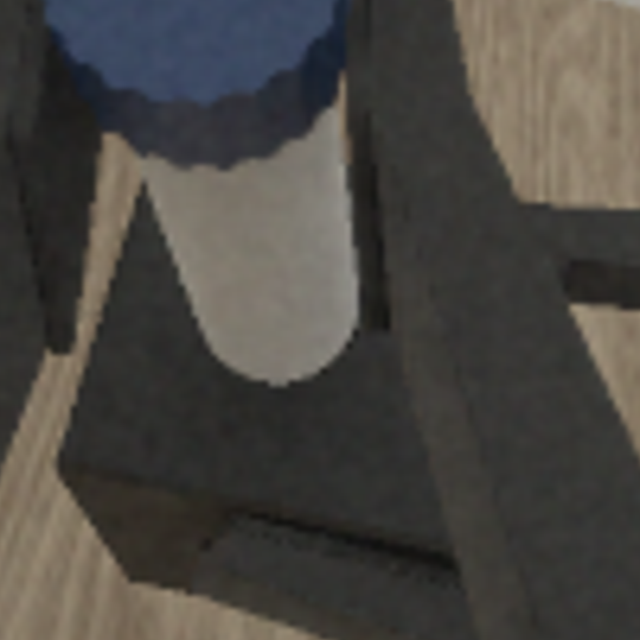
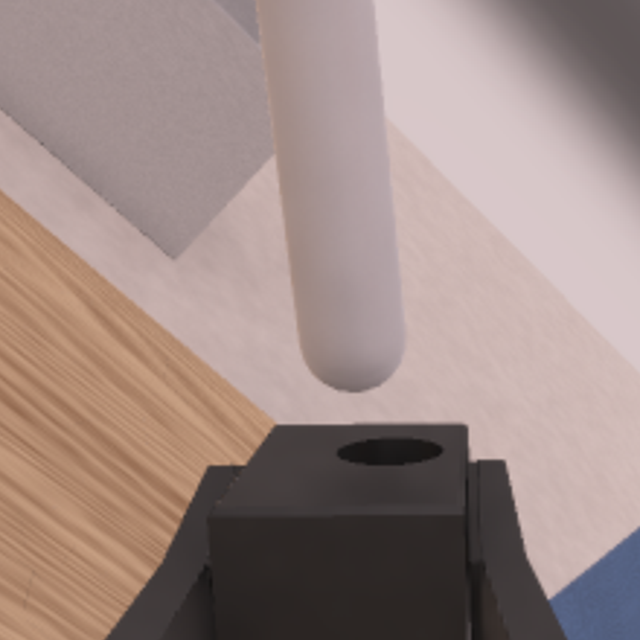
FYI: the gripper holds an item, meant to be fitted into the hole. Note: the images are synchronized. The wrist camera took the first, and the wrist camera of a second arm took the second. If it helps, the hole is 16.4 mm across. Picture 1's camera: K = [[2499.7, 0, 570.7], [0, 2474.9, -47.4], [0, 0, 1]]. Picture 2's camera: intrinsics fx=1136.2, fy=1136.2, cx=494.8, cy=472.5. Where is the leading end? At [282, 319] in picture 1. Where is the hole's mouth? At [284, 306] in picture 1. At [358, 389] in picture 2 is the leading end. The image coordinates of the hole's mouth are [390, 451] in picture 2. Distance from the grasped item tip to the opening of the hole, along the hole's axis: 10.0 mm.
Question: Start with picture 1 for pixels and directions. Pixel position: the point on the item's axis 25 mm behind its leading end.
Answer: [267, 257]

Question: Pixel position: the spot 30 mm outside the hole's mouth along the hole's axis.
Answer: [259, 211]

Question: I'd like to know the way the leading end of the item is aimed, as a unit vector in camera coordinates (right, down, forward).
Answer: [-0.05, 0.37, 0.93]

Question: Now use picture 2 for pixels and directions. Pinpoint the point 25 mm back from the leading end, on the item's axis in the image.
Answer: [339, 219]

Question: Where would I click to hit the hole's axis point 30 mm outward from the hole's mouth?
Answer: [383, 252]

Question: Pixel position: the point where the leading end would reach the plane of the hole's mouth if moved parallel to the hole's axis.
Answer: [361, 454]

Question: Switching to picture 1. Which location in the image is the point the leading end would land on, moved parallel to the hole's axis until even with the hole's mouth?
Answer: [290, 347]

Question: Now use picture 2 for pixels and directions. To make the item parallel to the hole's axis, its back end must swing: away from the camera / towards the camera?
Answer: Away

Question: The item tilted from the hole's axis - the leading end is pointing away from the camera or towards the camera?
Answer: Away

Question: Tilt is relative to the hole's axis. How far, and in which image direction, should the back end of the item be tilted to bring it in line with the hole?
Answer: 4° to the right

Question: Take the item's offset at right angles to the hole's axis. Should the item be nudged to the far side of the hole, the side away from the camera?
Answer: Yes

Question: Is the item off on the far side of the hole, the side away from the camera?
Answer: No

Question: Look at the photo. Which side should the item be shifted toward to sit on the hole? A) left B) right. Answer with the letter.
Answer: B

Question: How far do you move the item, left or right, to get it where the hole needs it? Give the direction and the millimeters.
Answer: 4.4 mm right
